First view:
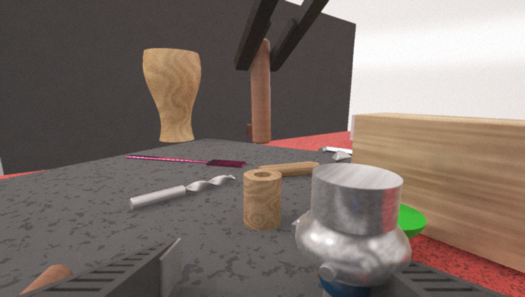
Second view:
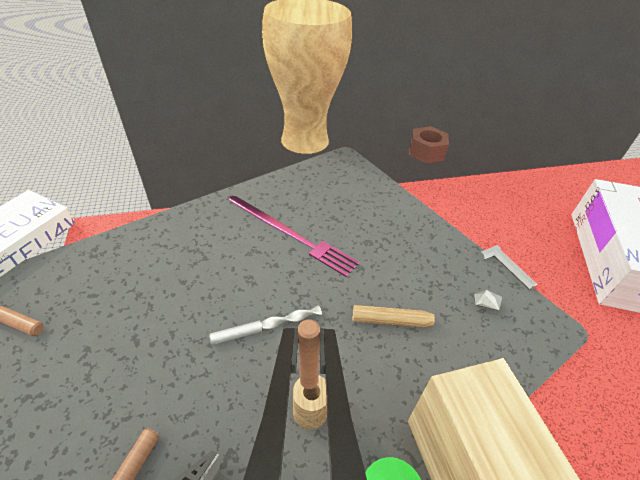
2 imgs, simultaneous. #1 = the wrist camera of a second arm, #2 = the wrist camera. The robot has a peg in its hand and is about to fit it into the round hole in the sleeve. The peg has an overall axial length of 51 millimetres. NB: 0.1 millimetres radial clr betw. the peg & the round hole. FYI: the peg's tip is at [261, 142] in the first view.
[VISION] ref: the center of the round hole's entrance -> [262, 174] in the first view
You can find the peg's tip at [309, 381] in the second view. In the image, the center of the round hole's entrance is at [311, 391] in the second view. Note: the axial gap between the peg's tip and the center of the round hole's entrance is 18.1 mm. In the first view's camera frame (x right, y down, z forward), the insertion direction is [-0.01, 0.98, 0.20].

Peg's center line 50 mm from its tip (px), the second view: [308, 328]
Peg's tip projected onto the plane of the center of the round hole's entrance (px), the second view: [308, 396]
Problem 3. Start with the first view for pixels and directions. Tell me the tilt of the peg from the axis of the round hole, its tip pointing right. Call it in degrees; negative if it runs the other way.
2
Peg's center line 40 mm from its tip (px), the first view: [260, 62]
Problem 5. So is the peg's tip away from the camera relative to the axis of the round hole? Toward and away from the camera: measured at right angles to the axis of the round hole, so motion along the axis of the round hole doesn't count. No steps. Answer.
No
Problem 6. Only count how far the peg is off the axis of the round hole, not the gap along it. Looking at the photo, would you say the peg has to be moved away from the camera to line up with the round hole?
Yes
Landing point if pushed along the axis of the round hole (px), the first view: [261, 176]
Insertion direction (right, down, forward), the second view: [-0.06, 0.70, 0.71]
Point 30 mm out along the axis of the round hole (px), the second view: [313, 366]
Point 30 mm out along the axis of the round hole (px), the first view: [263, 119]
